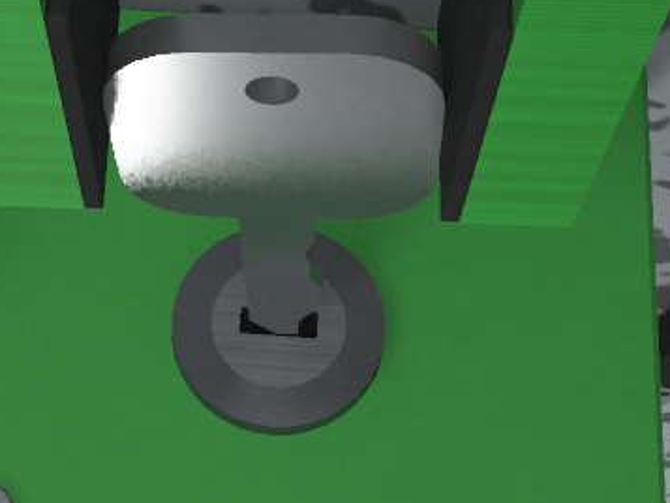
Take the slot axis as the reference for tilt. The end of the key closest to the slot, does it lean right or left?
It leans right.

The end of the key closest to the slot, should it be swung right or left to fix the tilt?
It should be swung left.

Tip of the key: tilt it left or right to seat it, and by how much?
Left by 3.5°

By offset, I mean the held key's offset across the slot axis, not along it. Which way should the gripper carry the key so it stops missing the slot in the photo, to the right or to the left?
It should carry it to the left.

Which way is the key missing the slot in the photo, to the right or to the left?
It's missing it to the right.

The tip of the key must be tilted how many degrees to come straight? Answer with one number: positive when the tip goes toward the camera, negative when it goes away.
-2.7°

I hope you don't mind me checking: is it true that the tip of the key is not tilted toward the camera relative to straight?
No

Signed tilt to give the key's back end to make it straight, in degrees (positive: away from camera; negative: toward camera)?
-2.7°
